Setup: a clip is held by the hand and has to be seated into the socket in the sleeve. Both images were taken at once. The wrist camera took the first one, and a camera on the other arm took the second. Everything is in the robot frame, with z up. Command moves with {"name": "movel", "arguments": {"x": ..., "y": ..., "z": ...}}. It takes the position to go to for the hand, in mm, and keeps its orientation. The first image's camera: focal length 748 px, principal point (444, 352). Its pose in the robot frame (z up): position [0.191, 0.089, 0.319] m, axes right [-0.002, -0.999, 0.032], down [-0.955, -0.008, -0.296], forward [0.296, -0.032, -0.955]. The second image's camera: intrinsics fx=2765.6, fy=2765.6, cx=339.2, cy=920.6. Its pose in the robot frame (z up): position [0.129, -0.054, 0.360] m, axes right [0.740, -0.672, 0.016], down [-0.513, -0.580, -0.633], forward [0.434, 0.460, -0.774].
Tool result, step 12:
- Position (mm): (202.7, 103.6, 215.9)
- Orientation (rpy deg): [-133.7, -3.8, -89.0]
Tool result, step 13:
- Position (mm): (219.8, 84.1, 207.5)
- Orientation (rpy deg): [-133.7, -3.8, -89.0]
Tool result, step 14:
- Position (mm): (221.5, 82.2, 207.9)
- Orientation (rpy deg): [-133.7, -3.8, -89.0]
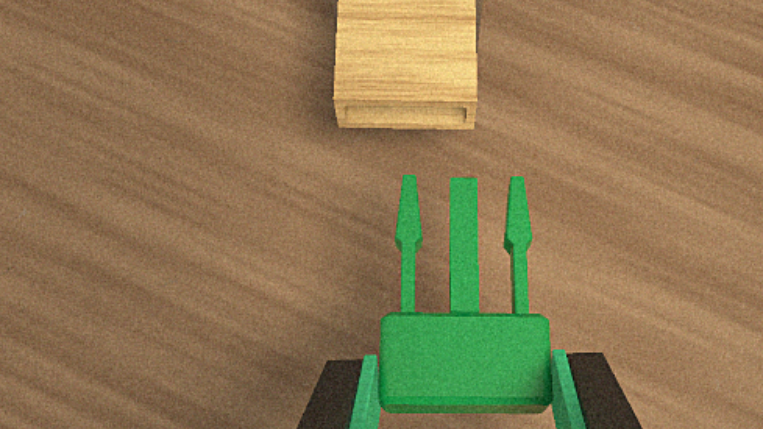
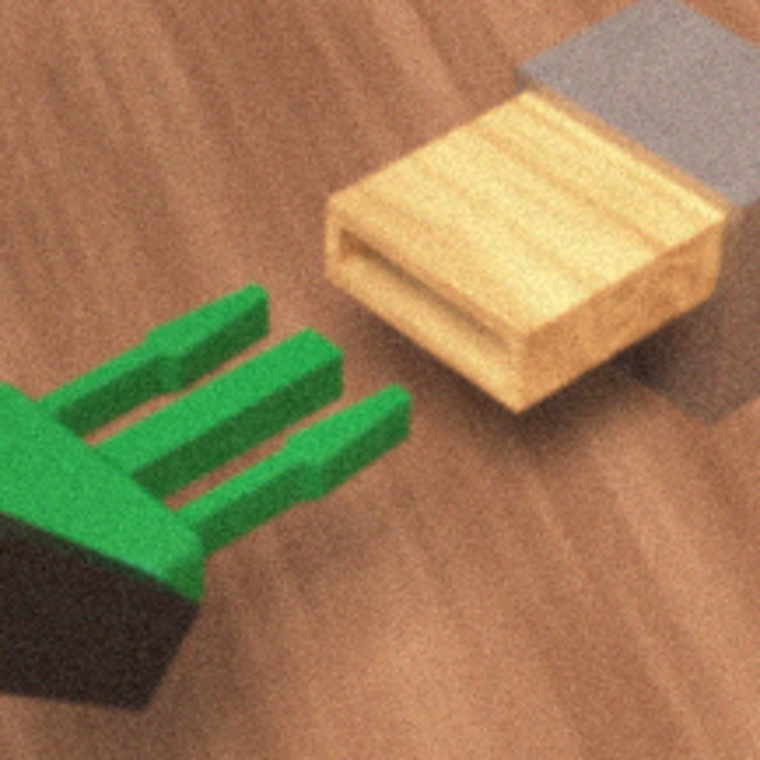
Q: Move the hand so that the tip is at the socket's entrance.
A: {"name": "movel", "arguments": {"x": 242.1, "y": 92.2, "z": 197.1}}
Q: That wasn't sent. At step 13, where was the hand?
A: (219.8, 84.1, 207.5)
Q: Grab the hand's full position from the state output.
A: (221.5, 82.2, 207.9)
